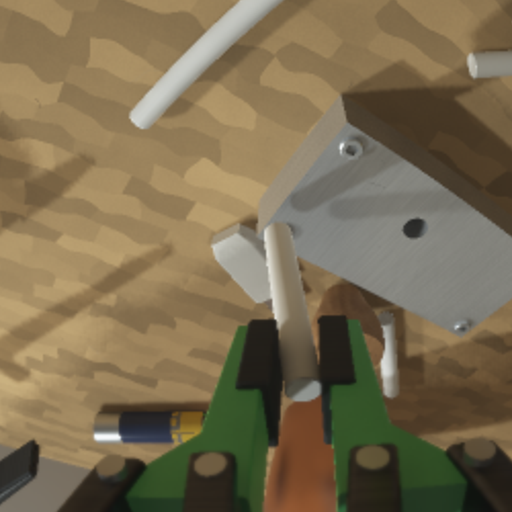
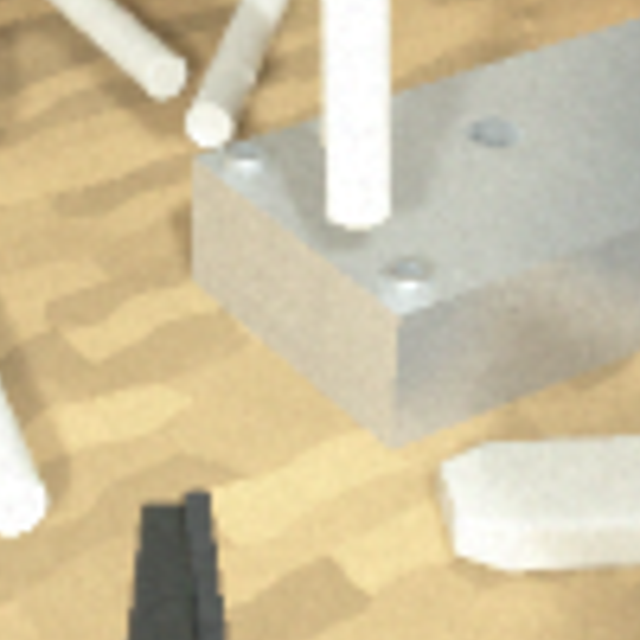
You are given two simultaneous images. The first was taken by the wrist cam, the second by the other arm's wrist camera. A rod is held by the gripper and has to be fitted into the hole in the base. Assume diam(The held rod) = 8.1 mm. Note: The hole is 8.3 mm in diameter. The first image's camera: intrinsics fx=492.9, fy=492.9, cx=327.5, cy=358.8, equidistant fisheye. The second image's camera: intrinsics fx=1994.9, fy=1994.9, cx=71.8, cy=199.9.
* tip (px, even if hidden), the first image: [277, 233]
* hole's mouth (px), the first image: [415, 228]
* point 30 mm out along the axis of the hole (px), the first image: [435, 295]
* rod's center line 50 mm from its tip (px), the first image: [298, 358]
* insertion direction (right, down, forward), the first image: [-0.06, -0.80, 0.60]
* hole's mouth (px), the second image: [494, 132]
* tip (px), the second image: [358, 215]
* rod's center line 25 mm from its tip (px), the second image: [355, 26]
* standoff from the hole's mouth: 8.6 mm
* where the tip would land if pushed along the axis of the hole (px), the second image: [355, 273]
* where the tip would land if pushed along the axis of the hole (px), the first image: [278, 215]
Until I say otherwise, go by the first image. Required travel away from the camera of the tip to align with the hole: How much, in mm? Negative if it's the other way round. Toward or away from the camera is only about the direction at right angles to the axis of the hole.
13.1
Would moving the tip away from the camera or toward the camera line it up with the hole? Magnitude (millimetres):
away, 13.1 mm
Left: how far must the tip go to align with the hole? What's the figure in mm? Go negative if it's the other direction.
-41.7
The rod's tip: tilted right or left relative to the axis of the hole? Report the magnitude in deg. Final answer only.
left, 7°
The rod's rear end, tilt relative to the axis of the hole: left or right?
right
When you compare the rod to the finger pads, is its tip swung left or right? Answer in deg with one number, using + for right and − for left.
-7
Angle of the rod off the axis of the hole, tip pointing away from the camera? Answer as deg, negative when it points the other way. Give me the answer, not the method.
4
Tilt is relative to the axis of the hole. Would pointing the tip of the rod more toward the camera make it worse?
No
